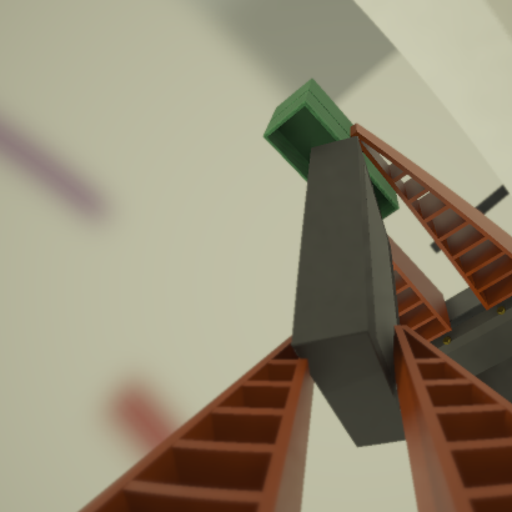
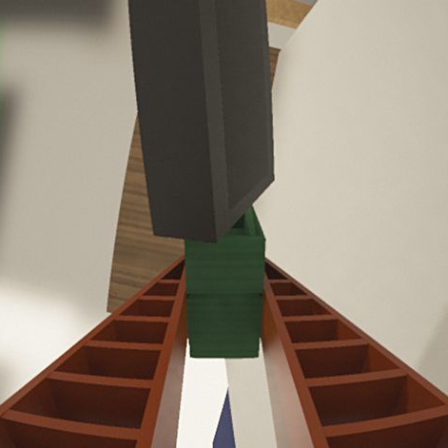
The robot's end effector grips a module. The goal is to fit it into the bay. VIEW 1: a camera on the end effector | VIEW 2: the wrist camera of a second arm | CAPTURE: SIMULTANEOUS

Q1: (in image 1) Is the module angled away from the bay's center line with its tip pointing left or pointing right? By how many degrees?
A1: 0°
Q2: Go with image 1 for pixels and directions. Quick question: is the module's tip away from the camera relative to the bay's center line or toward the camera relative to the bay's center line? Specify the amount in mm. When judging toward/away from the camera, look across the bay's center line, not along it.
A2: 9.4 mm away
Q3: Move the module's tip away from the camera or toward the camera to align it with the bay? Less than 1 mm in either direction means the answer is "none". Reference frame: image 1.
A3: Toward
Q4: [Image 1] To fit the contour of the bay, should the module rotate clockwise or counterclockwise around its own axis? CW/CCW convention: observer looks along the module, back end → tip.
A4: Counterclockwise
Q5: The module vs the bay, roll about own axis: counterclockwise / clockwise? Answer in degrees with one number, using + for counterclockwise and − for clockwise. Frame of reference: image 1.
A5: -23
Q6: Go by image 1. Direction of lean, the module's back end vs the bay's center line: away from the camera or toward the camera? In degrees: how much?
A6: 7° away
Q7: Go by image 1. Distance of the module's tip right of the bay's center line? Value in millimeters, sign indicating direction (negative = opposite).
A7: 8.1
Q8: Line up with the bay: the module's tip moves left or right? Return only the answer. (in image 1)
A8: Left
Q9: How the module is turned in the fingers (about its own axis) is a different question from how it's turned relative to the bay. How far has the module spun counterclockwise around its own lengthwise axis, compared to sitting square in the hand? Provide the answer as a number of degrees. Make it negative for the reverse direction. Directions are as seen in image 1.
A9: 16
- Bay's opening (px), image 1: (333, 173)
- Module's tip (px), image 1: (354, 200)
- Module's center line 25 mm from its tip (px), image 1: (355, 240)
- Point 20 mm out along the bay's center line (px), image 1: (332, 196)
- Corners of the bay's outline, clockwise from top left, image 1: (267, 137), (304, 105), (395, 208), (358, 233)
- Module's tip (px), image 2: (225, 203)
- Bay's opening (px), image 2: (223, 209)
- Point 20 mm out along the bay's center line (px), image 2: (223, 151)
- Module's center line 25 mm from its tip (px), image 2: (219, 121)
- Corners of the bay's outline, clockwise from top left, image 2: (199, 192), (245, 192), (260, 235), (189, 235)
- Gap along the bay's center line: 5.1 mm
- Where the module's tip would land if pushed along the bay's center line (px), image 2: (225, 219)
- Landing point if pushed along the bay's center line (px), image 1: (354, 194)
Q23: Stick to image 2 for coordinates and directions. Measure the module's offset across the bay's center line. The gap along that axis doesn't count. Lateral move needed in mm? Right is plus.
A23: -0.6 mm
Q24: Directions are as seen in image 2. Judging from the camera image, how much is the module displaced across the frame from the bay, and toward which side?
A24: 0.6 mm toward the right
